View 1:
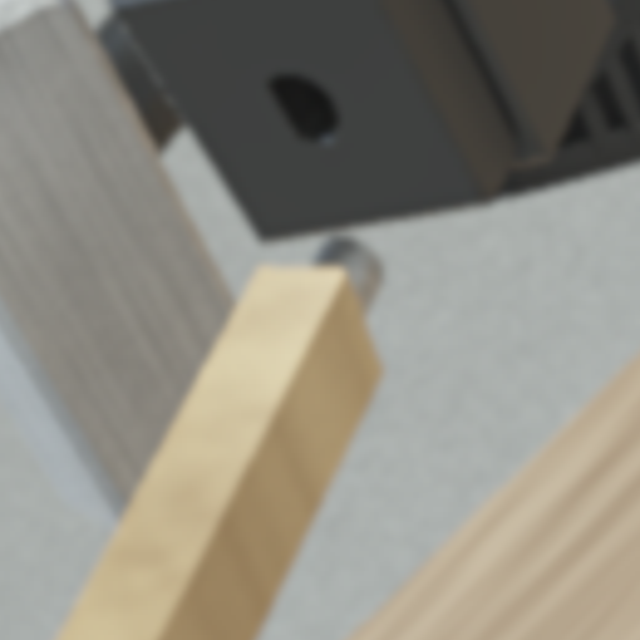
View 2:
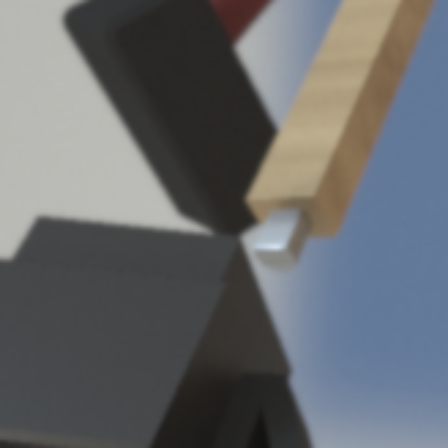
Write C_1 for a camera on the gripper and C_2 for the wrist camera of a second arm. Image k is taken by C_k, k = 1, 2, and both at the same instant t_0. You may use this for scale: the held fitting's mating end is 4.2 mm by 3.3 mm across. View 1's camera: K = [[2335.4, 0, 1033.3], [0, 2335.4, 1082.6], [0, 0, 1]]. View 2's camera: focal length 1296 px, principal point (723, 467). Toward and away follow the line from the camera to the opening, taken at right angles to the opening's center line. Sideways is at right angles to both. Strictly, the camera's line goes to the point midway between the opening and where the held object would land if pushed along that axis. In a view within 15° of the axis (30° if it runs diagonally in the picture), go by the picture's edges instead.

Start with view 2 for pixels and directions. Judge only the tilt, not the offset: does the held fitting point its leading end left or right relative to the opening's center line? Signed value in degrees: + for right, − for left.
0.0
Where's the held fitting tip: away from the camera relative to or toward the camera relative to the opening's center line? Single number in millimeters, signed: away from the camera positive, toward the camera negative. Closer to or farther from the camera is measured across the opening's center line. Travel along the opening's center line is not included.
+1.6
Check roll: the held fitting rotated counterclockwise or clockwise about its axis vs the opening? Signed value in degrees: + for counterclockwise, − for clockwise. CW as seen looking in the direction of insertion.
-11.8
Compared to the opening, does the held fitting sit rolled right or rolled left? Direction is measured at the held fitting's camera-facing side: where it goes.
Left
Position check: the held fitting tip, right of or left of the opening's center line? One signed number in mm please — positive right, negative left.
+6.5
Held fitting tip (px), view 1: (351, 263)
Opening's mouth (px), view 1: (301, 109)
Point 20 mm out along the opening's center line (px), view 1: (186, 313)
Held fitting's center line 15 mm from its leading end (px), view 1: (269, 426)
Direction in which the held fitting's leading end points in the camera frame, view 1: [0.16, -0.82, 0.55]
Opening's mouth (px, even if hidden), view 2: (174, 294)
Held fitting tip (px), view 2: (274, 256)
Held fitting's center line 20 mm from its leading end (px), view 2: (334, 123)
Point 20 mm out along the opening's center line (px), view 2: (247, 147)
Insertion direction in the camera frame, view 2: [-0.12, 0.81, -0.58]
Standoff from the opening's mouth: 10.1 mm
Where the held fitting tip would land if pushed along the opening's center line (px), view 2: (240, 334)
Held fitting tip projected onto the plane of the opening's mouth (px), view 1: (403, 163)
